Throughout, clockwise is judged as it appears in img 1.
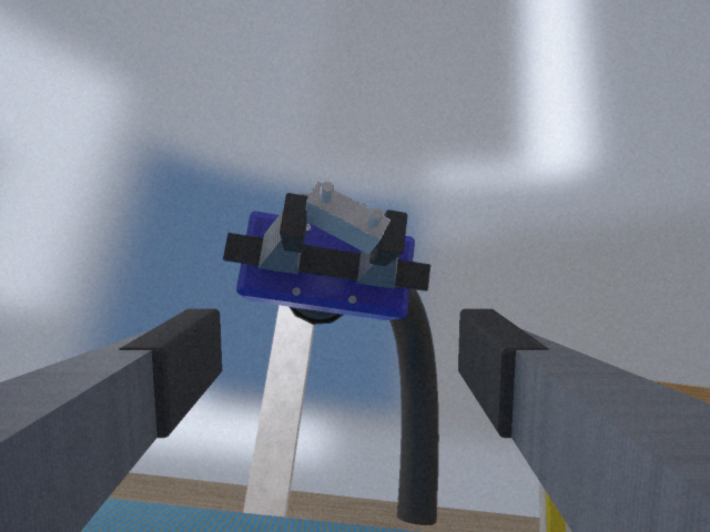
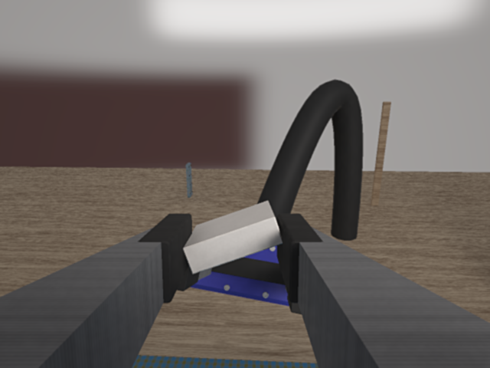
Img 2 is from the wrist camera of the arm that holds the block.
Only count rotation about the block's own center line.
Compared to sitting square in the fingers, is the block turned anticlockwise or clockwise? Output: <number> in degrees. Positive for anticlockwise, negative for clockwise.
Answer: -19
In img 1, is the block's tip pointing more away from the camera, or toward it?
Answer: toward
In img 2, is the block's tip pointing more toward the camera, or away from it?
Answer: away
